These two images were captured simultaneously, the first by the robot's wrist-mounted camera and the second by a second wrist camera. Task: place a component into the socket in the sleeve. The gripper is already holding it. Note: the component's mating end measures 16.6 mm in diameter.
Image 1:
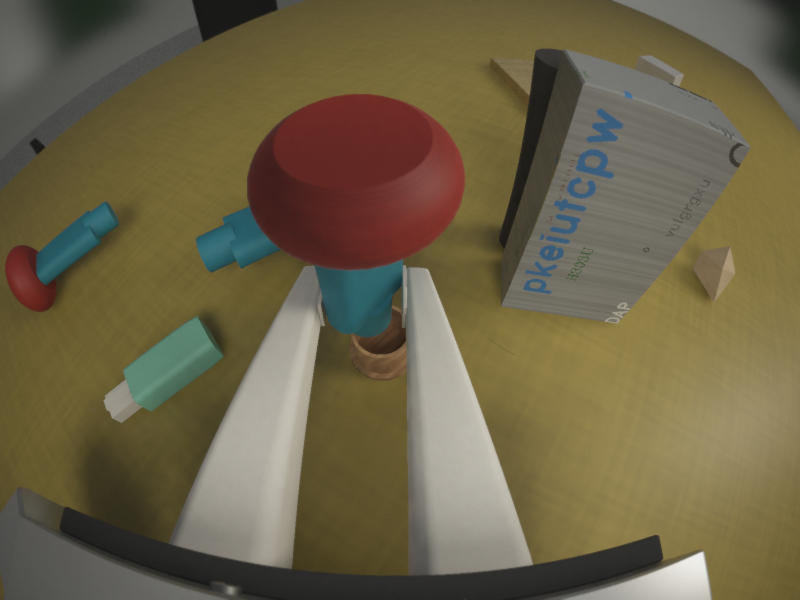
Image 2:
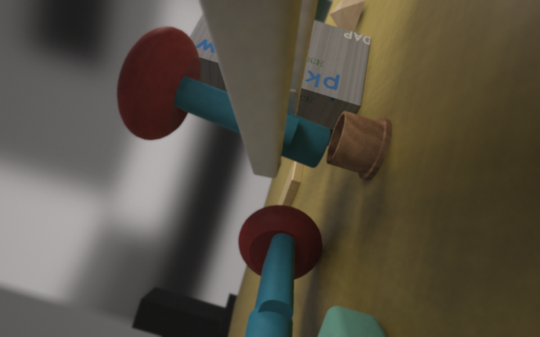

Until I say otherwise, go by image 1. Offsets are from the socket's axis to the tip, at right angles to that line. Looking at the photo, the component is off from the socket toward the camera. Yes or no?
No

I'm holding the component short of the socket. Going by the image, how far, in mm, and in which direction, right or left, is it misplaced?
4 mm, left

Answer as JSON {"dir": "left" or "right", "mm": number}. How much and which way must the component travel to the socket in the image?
{"dir": "right", "mm": 4}

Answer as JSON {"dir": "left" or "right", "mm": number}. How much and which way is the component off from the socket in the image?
{"dir": "left", "mm": 4}

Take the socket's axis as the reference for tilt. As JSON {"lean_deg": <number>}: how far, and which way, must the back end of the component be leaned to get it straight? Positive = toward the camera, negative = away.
{"lean_deg": -5}
